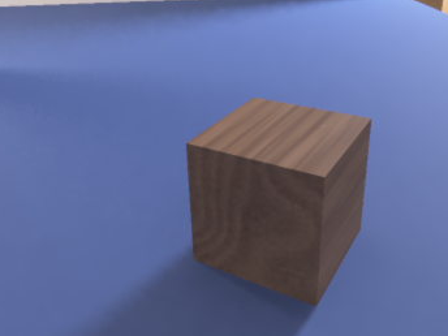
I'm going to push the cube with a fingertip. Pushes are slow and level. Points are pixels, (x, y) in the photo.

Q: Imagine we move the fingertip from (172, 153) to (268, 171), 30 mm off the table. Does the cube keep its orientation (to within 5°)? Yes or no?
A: No
